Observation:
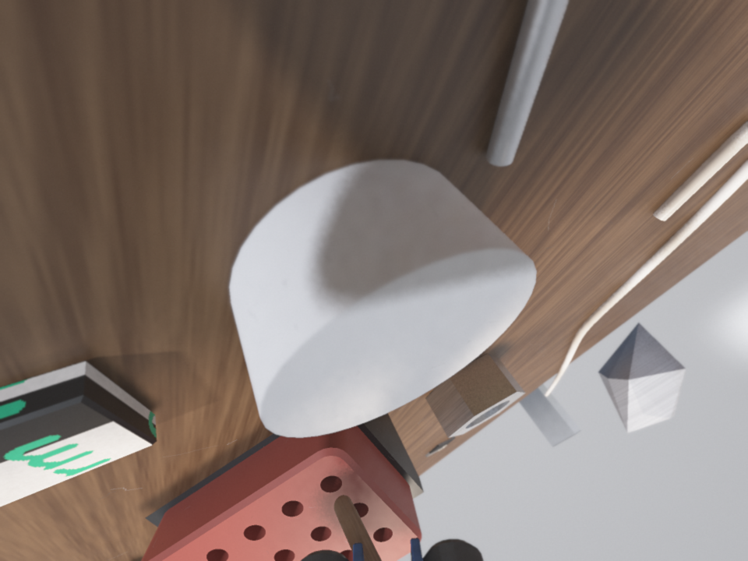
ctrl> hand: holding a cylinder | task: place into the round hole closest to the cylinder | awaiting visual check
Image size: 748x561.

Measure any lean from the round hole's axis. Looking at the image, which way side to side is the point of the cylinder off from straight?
Left
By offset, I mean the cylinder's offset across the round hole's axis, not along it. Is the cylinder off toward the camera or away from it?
toward
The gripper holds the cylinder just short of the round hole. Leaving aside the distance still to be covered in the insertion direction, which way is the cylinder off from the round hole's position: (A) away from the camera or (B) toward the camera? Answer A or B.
B
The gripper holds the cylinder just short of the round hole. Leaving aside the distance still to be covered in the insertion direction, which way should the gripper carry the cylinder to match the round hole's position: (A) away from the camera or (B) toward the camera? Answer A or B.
A
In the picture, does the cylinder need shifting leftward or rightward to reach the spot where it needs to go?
It needs shifting leftward.
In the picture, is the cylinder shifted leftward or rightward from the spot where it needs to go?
It's shifted rightward.
